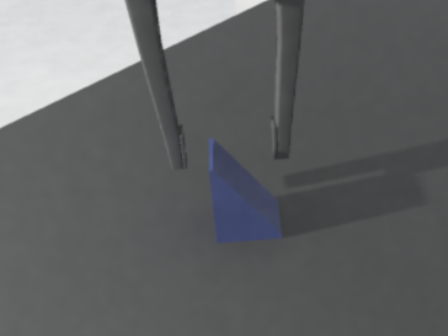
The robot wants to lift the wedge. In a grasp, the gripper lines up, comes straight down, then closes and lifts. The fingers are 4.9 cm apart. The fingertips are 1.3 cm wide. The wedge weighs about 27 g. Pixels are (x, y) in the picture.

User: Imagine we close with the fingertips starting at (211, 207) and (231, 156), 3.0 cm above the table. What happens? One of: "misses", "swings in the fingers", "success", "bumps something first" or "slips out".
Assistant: success
